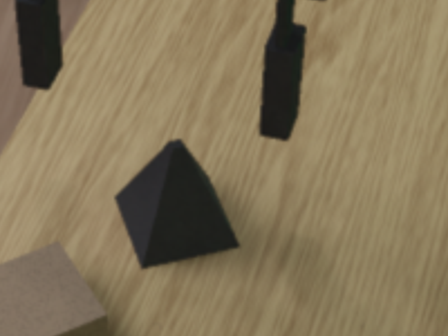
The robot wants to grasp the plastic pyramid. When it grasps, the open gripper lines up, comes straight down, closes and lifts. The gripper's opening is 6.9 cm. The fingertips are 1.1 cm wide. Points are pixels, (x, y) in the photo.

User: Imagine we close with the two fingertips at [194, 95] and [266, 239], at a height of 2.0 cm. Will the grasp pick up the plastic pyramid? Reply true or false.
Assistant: false
